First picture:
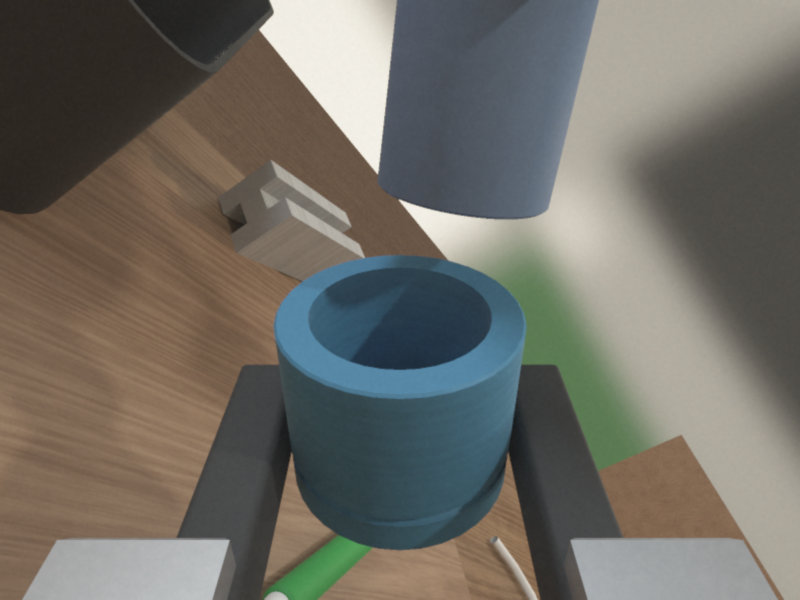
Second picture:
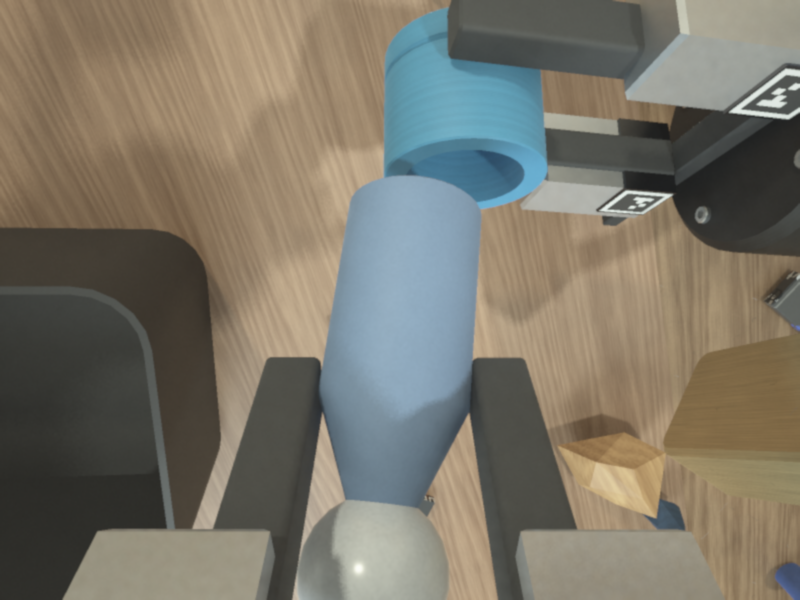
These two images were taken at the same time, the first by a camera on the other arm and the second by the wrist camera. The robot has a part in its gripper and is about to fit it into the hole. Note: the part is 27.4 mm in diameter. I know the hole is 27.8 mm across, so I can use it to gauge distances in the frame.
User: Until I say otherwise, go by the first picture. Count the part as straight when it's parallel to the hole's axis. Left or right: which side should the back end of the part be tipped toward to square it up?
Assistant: Left
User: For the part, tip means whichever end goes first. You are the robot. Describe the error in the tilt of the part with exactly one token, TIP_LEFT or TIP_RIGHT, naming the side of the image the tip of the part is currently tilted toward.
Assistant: TIP_LEFT
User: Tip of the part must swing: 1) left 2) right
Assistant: 2
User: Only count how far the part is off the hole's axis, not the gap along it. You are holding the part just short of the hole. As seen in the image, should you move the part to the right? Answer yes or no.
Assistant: No
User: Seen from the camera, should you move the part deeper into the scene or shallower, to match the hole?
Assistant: Shallower
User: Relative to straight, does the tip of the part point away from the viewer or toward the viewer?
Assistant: toward
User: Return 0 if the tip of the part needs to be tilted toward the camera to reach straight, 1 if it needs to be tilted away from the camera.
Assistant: 1
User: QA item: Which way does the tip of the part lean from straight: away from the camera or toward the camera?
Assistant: The tip leans 8° toward the camera.
